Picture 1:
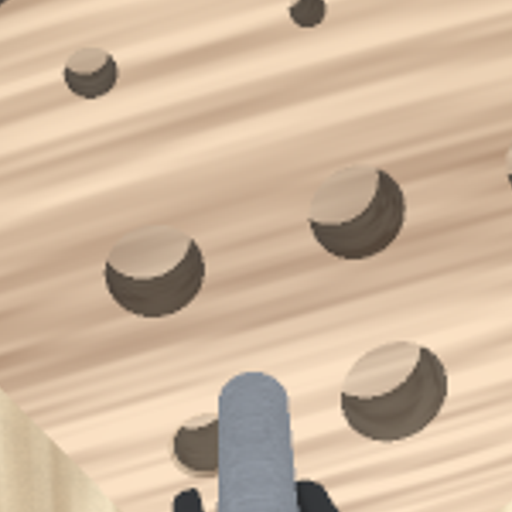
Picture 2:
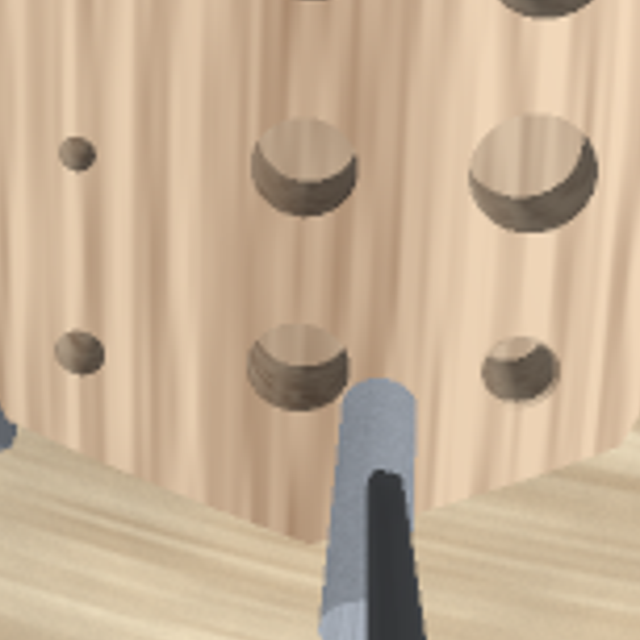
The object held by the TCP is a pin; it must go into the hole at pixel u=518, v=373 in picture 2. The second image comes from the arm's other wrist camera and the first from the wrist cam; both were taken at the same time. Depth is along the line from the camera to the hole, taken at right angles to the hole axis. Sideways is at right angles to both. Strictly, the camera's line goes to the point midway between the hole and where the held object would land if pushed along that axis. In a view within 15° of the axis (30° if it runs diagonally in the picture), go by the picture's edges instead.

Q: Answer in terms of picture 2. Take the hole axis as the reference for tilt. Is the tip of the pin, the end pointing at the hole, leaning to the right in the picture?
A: Yes
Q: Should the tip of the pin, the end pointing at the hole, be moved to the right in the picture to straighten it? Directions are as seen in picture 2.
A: No
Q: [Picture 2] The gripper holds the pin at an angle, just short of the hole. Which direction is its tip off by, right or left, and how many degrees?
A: Right, 3 degrees
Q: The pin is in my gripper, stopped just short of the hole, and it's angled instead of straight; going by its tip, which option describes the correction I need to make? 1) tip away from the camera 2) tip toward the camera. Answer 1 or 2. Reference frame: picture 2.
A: 1
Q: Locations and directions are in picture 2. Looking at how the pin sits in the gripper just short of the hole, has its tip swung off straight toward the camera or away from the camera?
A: Its tip has swung 8° toward the camera.
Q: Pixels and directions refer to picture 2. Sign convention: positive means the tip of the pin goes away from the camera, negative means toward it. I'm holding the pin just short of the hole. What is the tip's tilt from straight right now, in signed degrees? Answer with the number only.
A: -8
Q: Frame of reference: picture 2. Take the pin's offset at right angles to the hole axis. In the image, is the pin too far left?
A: Yes
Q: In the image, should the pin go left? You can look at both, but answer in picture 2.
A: No
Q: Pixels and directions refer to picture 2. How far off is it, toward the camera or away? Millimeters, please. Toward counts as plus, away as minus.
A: +12.2 mm
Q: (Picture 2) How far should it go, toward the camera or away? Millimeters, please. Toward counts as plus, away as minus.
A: -12.2 mm
